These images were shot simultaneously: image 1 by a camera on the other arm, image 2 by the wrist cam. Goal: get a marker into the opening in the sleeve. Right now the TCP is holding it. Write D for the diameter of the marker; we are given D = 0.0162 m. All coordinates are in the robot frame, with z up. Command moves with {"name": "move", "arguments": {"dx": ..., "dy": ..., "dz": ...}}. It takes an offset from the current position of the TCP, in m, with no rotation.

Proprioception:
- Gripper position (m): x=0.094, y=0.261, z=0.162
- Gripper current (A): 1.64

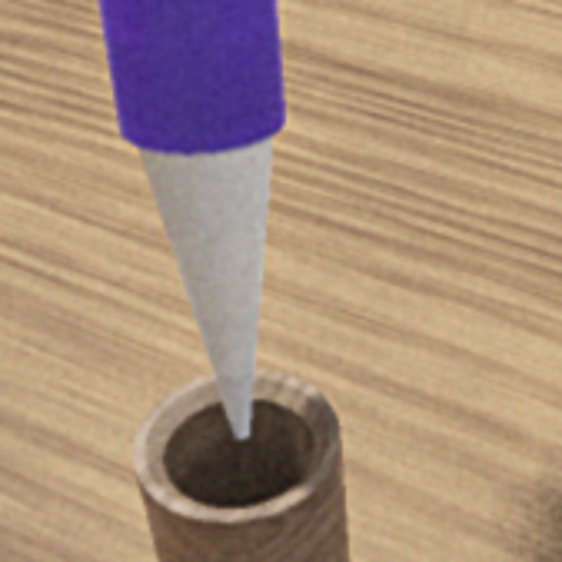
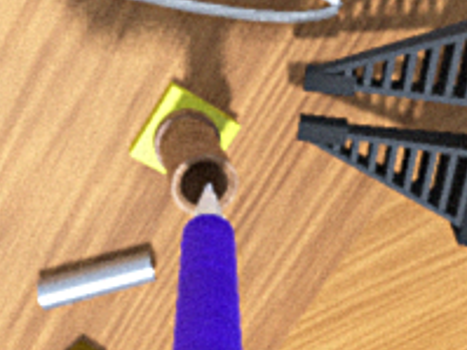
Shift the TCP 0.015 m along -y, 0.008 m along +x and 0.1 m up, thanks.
{"name": "move", "arguments": {"dx": 0.008, "dy": -0.015, "dz": 0.100}}

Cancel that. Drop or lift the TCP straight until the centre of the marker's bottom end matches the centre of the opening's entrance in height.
{"name": "move", "arguments": {"dx": 0.000, "dy": 0.000, "dz": -0.002}}
